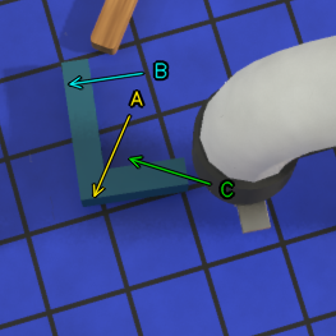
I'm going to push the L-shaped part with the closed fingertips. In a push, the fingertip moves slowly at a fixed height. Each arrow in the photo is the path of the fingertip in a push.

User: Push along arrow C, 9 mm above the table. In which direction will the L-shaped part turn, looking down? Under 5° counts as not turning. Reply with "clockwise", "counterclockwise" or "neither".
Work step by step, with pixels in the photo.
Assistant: The push goes from (210, 184) to (130, 159).
In the photo, it goes mostly left.
The center of mass is at (107, 150).
The push's line passes through the center of mass.
Pushing left, through the center of mass, slides it with almost no turn.
Answer: neither
